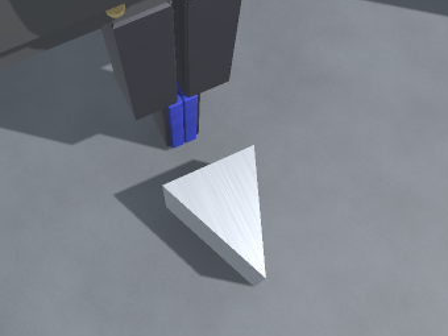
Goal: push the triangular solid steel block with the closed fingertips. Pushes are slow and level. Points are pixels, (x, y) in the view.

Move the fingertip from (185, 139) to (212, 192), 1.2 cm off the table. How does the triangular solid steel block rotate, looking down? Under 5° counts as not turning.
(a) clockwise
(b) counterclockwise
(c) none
c
